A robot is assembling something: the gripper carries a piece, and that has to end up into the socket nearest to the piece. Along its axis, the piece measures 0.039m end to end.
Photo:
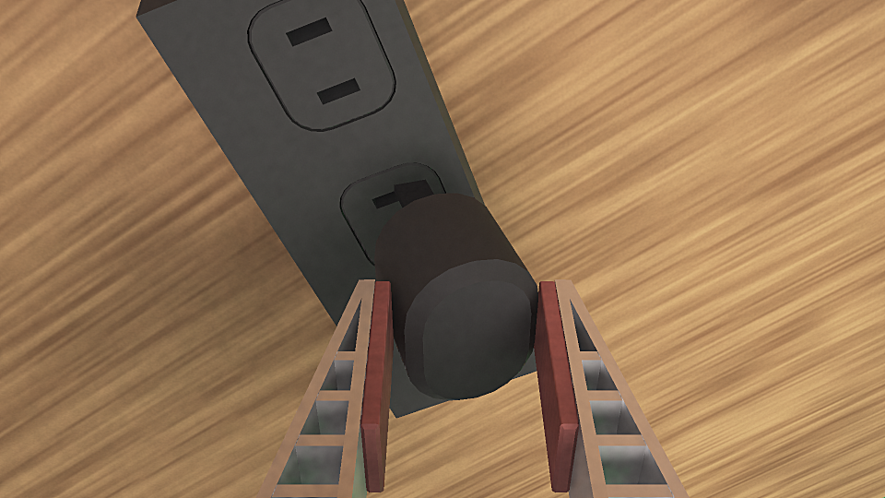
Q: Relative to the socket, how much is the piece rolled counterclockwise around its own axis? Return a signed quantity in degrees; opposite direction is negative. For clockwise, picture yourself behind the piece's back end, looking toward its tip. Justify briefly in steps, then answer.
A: Across its tip, its midline runs from [395, 214] to [425, 209]
Matched to the socket, that would run from [396, 219] to [425, 205]
So it's rolled about 19° clockwise
So: -19

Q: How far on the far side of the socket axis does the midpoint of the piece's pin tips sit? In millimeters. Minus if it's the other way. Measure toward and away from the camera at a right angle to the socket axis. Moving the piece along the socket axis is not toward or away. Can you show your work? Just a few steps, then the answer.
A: Tip at [410, 212], socket at [402, 219]
Gap along the axis ≈ 7.9 mm
Pushed straight in, it lands at [406, 188]
Its miss has a component of 30.3 px toward the camera
Scale that way ≈ 3.82 px/mm
Offset = 30.3 / 3.82 = 7.9 mm
So: -7.9

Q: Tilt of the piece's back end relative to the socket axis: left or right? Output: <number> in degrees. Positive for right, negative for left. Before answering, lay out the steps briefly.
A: Tip at [410, 212]
30 mm back along its center line: [458, 306]
If it were straight, that would be at [431, 321]
The difference has a component of 29.6 px right
At about 5.93 px/mm, that's 29.6 / 5.93 = 5.0 mm
Its back end leans asin(5.0 / 30) = 10° that way, so its tip points left
So: 10

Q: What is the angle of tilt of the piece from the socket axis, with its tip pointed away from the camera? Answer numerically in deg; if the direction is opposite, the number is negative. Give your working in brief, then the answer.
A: If it were straight, the piece would be seen about 39° from end-on
It's seen about 36° from end-on
Its back end leans 39 - 36 = 3° toward the camera, so its tip points away from the camera
So: 3

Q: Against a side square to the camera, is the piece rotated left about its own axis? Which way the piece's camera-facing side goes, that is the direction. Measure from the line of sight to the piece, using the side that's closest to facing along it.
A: no

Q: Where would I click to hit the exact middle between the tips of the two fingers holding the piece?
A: [464, 313]

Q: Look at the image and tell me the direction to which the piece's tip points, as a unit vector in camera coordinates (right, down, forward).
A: [-0.30, -0.56, 0.77]

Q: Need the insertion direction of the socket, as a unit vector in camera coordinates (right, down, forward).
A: [-0.15, -0.65, 0.75]
